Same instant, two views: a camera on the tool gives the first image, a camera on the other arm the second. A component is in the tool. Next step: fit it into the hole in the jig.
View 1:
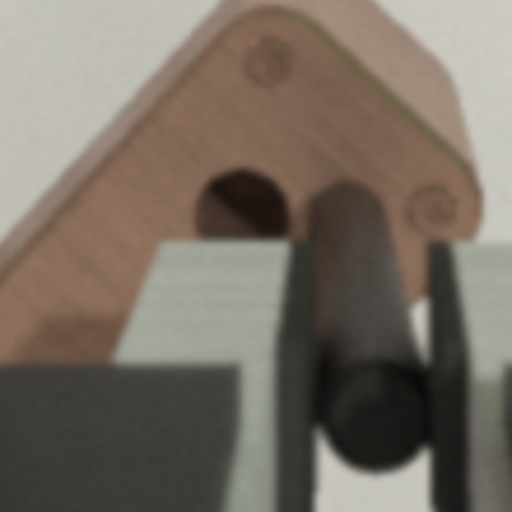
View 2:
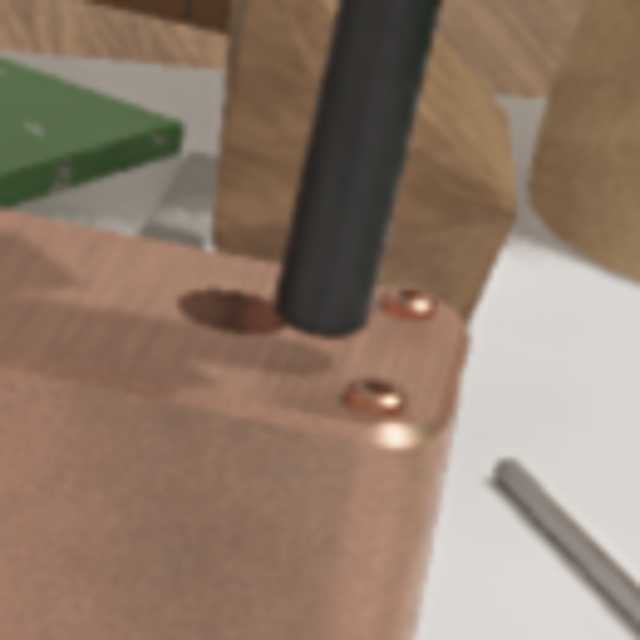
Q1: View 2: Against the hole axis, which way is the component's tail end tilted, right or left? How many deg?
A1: 3 deg right
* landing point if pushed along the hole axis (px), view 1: [346, 209]
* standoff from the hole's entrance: 3.2 mm
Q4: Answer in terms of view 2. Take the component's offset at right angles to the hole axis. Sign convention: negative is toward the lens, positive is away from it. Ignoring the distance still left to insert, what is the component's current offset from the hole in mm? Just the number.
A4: -7.6
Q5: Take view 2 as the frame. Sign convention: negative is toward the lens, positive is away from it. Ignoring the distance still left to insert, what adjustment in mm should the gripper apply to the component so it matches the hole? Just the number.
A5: 7.6
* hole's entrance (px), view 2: [234, 311]
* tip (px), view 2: [317, 322]
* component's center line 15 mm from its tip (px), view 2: [357, 144]
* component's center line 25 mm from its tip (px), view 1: [357, 291]
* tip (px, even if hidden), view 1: [346, 218]
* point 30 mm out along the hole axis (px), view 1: [216, 315]
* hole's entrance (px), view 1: [242, 217]
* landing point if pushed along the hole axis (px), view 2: [311, 360]
